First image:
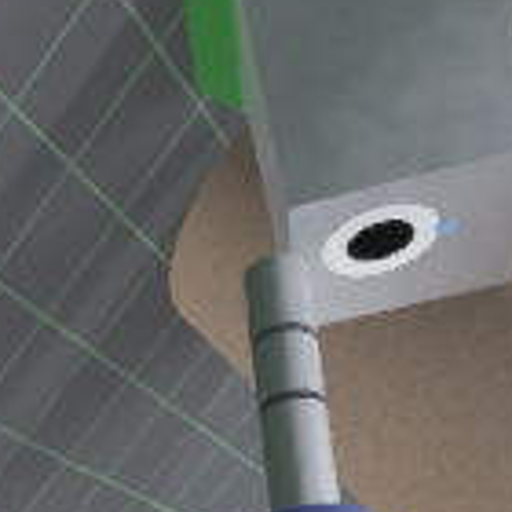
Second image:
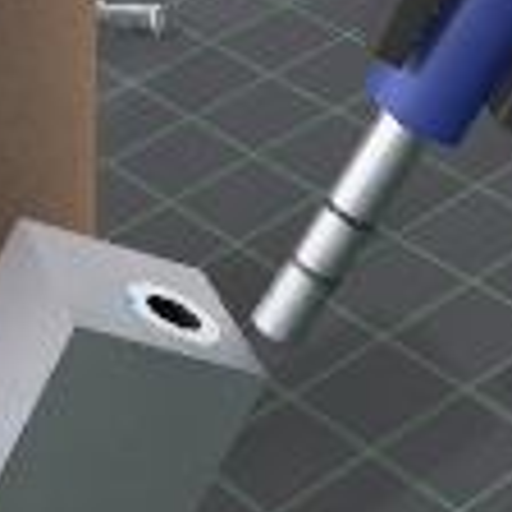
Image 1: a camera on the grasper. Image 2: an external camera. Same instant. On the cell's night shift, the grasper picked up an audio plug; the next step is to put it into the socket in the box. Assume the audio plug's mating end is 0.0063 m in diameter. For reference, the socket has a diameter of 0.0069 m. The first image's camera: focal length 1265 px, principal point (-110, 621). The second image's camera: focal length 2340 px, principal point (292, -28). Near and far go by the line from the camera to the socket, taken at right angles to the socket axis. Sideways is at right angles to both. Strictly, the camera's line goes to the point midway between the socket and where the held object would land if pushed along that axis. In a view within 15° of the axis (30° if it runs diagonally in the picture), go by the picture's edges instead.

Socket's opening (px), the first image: (380, 241)
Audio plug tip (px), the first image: (273, 265)
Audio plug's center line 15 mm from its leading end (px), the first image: (290, 393)
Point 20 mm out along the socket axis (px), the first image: (422, 410)
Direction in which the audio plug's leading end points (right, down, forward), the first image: [0.00, -0.93, 0.36]
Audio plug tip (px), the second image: (272, 336)
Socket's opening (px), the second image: (174, 313)
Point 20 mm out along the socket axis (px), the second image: (255, 159)
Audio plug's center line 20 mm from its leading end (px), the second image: (364, 189)
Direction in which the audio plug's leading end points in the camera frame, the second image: [-0.51, 0.83, 0.20]
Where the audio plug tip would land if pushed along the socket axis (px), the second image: (264, 350)
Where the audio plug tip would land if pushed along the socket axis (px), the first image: (270, 250)
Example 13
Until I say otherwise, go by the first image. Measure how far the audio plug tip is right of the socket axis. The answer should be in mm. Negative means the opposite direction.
-10.4
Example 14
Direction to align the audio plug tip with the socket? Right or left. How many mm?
10.4 mm right
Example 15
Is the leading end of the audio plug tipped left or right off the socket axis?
Right
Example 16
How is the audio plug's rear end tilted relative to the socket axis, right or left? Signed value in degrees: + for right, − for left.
-4
